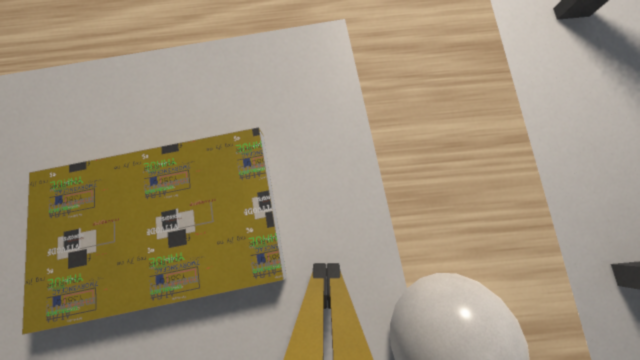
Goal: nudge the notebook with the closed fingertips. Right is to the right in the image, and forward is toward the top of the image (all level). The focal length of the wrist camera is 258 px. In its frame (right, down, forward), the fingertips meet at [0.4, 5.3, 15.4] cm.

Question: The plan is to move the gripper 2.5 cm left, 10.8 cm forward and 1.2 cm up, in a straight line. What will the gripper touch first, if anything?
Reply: Nothing

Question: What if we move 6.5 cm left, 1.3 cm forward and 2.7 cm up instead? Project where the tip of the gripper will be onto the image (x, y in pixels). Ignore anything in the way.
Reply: [198, 248]
